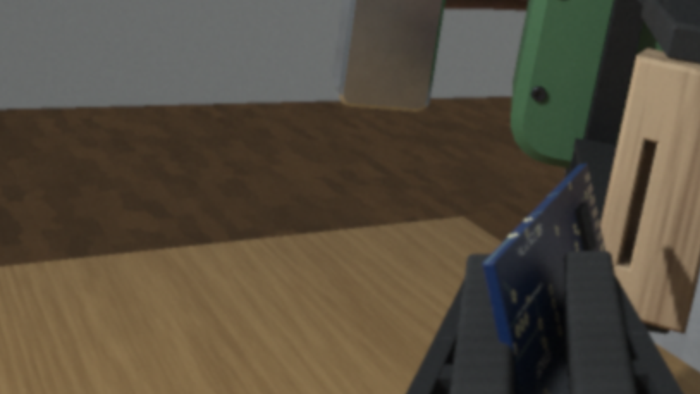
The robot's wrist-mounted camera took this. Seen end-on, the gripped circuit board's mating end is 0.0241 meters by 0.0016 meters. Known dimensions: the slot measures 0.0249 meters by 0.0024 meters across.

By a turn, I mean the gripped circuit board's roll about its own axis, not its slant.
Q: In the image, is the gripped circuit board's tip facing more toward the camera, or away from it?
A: away

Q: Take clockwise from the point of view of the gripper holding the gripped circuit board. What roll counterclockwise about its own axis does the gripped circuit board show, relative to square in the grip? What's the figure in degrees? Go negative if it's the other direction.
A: 11

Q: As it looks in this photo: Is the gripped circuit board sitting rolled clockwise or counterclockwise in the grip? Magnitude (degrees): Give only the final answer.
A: 11° counterclockwise

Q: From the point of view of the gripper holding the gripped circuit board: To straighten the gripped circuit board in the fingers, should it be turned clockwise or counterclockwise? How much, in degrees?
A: 11° clockwise
